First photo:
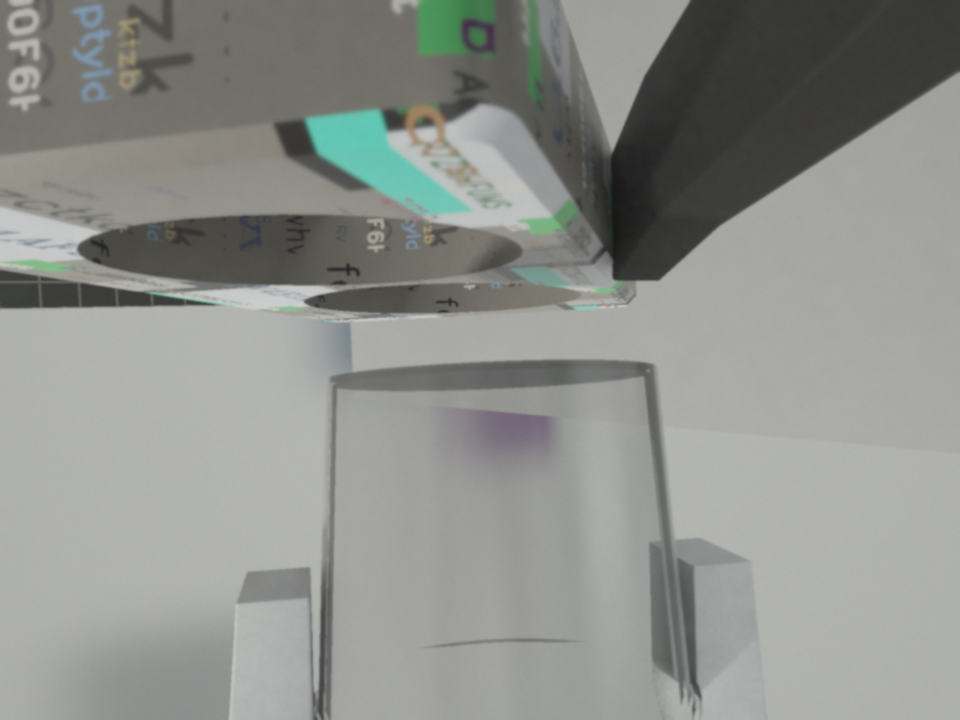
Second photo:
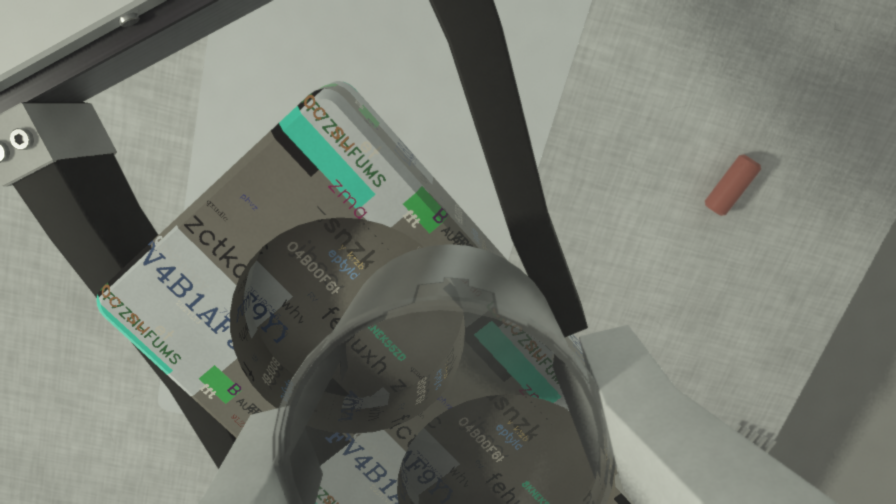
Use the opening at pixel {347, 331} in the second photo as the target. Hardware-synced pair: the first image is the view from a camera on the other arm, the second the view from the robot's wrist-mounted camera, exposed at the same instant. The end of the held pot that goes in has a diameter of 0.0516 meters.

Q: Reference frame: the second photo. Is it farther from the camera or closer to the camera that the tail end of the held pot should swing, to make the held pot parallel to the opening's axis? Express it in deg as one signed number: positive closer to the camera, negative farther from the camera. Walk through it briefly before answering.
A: Leading end at (449, 349)
50 mm back along its center line: (442, 462)
If it were straight, that would be at (447, 475)
The difference has a component of 12.6 px closer to the camera
At about 5.0 px/mm, that's 12.6 / 5.0 = 2.5 mm
Its tail end leans asin(2.5 / 50) = 3° that way, so its leading end points farther from the camera
Final answer: -3

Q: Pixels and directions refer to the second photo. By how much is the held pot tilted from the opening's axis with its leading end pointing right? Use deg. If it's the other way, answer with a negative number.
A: 2

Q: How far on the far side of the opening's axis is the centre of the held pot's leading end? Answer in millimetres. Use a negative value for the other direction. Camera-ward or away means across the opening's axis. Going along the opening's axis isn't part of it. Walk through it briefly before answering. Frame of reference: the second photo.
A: The second photo: leading end at (449, 349), opening at (347, 331)
The first photo: leading end at (490, 375), opening at (312, 259)
Let g be the gap along the axis, d the offset away from the second photo's camera, and s the offset to the right in the second photo
s ≈ 26.0 mm
In the second photo it looks -3.5 mm out along the axis: 0.43 g + 0.89 d - 0.14 s = -3.5
In the first photo it looks 18.1 mm out along the axis: 0.99 g + 0.14 d + 0.07 s = 18.1
Solving: g = 17.6 mm, d = -8.4 mm
Final answer: -8.4
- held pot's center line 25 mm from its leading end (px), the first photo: (497, 535)
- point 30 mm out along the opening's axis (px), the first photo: (317, 463)
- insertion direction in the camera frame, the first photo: [-0.03, -1.00, 0.02]
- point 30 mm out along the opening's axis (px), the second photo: (328, 386)
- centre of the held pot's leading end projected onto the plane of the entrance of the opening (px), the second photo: (450, 319)
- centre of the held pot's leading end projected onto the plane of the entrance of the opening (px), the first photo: (487, 263)

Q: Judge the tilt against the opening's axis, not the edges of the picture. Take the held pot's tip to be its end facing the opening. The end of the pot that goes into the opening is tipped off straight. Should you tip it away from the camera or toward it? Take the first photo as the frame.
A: toward
